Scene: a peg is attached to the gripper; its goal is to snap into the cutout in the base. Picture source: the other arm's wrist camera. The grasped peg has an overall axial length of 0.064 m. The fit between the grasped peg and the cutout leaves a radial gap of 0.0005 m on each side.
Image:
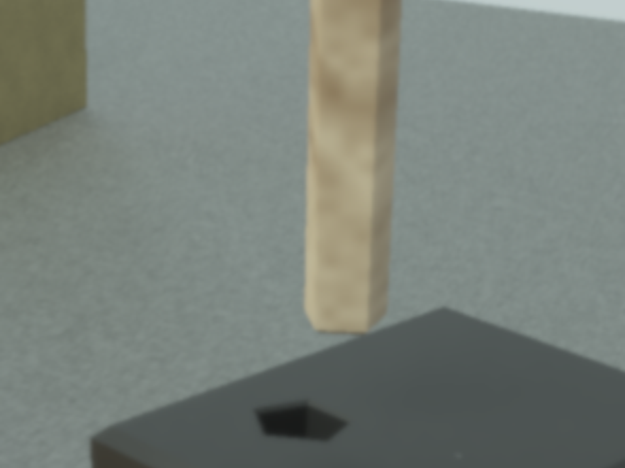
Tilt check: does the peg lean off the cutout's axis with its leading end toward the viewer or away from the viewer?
away
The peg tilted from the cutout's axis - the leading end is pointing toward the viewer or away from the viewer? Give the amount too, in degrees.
away, 3°
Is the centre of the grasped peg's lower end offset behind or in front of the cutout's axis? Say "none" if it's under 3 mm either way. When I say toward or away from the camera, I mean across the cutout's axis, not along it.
none
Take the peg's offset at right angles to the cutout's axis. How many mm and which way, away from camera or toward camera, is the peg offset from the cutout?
1.5 mm away from the camera.
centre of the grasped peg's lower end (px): [344, 321]
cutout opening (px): [301, 420]
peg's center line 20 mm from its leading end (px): [352, 86]
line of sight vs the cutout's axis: 66°
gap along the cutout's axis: 8.8 mm
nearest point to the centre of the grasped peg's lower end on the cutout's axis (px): [307, 326]
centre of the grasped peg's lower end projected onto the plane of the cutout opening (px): [337, 415]
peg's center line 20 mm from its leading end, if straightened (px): [361, 83]
